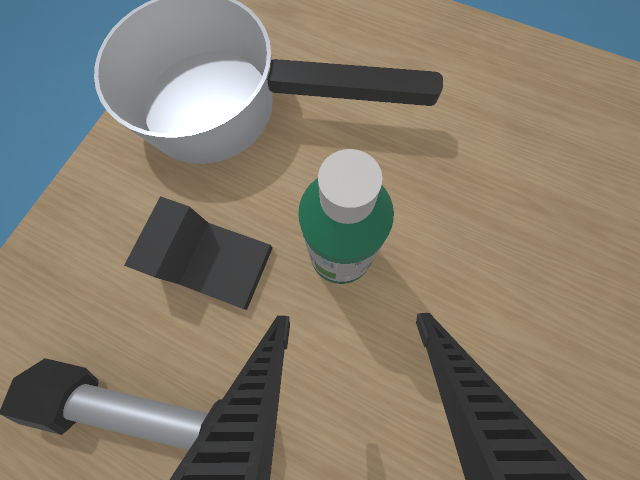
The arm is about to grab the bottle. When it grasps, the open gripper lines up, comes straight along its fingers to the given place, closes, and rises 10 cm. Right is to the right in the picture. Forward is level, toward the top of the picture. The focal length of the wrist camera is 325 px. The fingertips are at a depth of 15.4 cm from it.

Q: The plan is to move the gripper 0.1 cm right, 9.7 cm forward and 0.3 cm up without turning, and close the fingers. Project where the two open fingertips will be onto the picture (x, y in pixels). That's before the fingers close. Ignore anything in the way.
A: [295, 137] and [406, 133]

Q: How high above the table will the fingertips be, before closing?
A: 12.0 cm

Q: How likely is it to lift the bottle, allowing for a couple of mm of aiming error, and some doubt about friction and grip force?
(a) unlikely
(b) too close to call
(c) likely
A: c

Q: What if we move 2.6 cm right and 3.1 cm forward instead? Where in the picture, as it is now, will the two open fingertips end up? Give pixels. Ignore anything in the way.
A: [342, 257] and [464, 254]

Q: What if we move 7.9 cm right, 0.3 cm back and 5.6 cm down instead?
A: [424, 327] and [521, 326]

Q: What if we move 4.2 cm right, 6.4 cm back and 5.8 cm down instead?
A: [369, 433] and [472, 432]

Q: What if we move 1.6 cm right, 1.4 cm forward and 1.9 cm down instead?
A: [324, 294] and [436, 292]

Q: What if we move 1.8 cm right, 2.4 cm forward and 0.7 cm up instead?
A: [327, 267] and [455, 264]

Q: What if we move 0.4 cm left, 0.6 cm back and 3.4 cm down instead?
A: [290, 331] and [395, 330]

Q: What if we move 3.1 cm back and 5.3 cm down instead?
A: [299, 374] and [398, 372]
